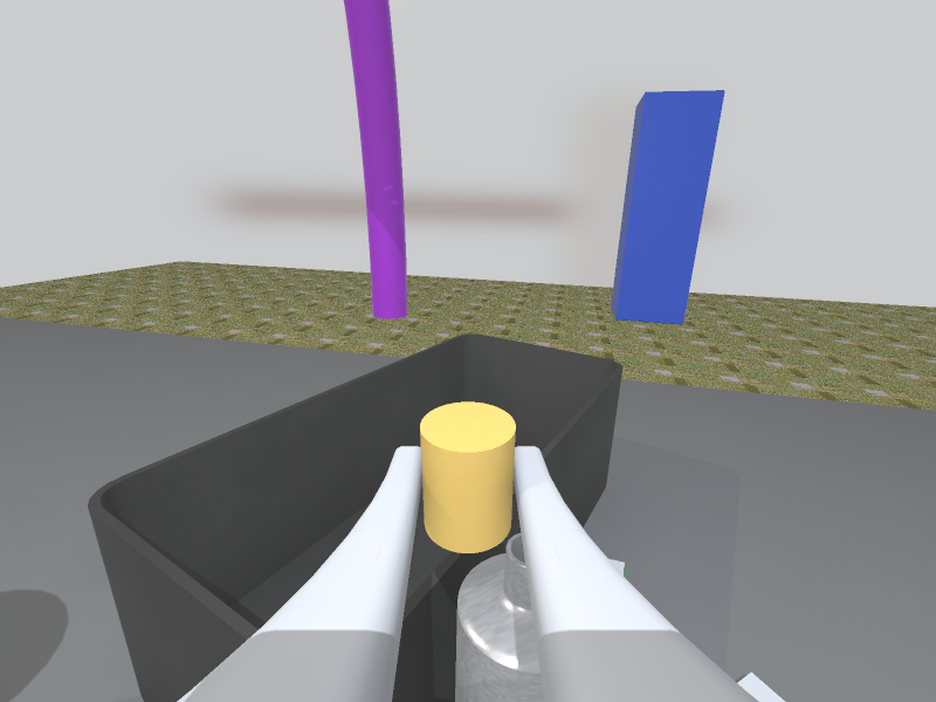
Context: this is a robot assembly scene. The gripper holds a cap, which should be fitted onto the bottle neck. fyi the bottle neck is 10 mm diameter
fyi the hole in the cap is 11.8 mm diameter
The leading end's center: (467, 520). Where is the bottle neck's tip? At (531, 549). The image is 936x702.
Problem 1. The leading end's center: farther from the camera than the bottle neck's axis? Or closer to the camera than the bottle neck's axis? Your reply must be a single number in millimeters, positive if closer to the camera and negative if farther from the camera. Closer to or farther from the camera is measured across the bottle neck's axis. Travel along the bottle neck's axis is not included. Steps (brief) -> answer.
Leading end at (467, 520), bottle neck at (531, 549)
Gap along the axis ≈ 8.4 mm
Pushed straight on, it lands at (466, 557)
Its miss has a component of 15.1 px closer to the camera
Scale that way ≈ 3.82 px/mm
Offset = 15.1 / 3.82 = 4.0 mm
=> 4.0
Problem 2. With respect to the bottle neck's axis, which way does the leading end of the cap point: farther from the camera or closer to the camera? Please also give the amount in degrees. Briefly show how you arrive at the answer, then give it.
Leading end at (467, 520)
20 mm back along its center line: (467, 426)
If it were straight, that would be at (470, 422)
The difference has a component of 3.8 px closer to the camera
At about 2.82 px/mm, that's 3.8 / 2.82 = 1.3 mm
Its rear end leans asin(1.3 / 20) = 4° that way, so its leading end points farther from the camera
=> farther, 4 degrees
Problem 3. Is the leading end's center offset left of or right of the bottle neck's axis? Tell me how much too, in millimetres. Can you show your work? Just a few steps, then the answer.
Leading end at (467, 520), bottle neck at (531, 549)
Gap along the axis ≈ 8.4 mm
Pushed straight on, it lands at (466, 557)
Its miss has a component of 64.5 px left
Scale that way ≈ 5.24 px/mm
Offset = 64.5 / 5.24 = 12.3 mm
=> left, 12.3 mm
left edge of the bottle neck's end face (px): (506, 546)
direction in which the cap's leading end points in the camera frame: [0.00, 0.93, 0.37]
